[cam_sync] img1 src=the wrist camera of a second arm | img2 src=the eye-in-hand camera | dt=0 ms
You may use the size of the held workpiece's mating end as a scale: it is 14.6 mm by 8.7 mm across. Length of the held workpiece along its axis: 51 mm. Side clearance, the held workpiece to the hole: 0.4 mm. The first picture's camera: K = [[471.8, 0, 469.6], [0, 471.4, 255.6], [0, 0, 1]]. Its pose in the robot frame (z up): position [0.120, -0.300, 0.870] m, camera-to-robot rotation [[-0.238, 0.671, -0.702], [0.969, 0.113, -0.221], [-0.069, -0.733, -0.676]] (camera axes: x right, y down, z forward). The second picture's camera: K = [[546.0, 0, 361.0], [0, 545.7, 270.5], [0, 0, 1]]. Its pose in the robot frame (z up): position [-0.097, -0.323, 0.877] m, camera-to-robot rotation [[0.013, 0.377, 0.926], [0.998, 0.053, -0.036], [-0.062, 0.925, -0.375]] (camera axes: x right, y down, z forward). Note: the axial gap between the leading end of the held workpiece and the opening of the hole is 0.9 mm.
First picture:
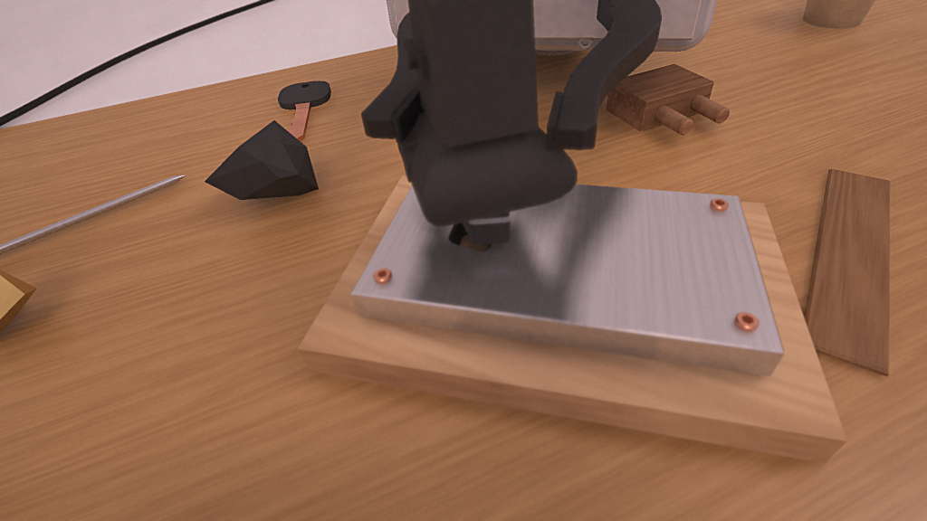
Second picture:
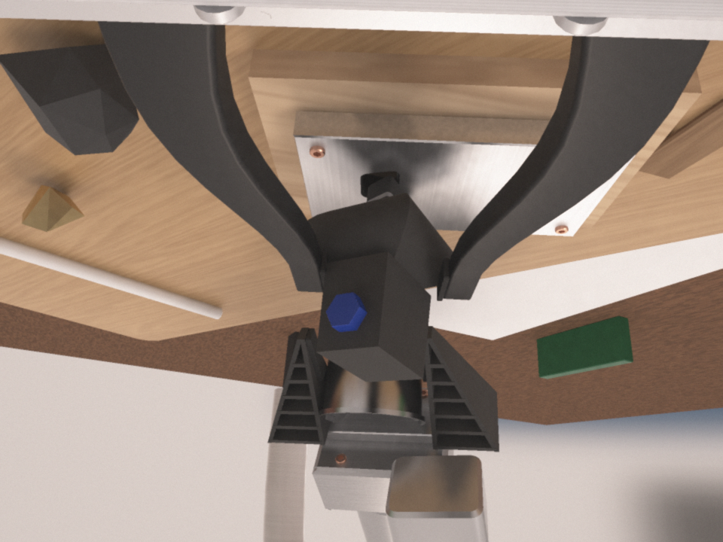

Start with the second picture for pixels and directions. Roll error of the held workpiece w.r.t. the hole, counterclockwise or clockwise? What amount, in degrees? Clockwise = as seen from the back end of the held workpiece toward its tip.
29° counterclockwise
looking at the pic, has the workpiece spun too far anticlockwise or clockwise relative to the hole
anticlockwise
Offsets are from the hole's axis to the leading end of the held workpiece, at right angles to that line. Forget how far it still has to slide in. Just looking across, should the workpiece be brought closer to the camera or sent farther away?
closer
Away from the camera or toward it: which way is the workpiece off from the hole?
away
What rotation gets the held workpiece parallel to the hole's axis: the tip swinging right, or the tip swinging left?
Left
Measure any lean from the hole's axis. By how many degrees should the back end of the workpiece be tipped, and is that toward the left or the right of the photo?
3°, toward the right.
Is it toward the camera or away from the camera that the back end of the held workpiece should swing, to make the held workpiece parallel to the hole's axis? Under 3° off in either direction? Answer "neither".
Away
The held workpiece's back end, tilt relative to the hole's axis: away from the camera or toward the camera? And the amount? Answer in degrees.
5° toward
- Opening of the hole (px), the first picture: [474, 227]
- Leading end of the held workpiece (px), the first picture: [484, 229]
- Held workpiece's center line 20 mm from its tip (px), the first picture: [477, 150]
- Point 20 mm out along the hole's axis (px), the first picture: [468, 154]
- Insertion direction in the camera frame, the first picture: [0.07, 0.73, 0.68]
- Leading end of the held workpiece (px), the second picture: [389, 192]
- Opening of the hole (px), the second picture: [379, 186]
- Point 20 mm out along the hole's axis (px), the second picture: [375, 252]
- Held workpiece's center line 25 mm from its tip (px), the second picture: [381, 271]
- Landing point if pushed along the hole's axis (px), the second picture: [389, 189]
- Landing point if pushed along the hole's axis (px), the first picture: [484, 232]
